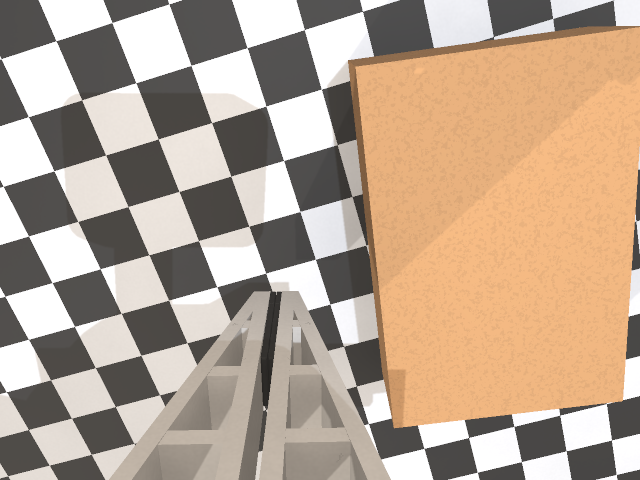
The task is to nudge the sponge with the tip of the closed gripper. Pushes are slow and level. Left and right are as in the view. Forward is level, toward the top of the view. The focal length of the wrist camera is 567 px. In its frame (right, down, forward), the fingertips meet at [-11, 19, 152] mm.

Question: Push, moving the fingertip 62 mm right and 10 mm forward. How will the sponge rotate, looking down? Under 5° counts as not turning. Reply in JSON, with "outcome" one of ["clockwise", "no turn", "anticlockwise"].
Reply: {"outcome": "anticlockwise"}

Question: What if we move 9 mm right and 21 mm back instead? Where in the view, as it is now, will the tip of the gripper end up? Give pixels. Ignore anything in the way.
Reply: [310, 378]

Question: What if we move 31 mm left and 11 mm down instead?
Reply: [170, 294]
